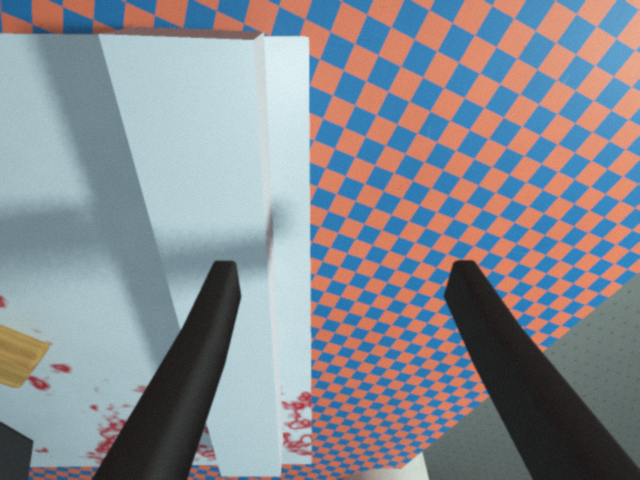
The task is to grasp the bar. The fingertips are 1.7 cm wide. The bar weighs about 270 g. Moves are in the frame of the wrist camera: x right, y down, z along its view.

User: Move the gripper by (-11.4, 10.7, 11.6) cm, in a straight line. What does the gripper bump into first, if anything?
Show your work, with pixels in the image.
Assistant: Path of the gripper's tip: (344, 280) to (156, 425)
Height above the table: 5.2 cm to 1.7 cm
After 14.7 cm, a finger hits the bar at (254, 412).
Answer: The bar

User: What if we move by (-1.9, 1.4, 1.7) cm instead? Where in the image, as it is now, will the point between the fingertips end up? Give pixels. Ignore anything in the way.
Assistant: (289, 312)

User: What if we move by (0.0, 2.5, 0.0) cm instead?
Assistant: (343, 358)

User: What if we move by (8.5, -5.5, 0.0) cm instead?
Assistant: (604, 111)

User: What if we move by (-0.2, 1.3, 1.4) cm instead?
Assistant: (336, 311)
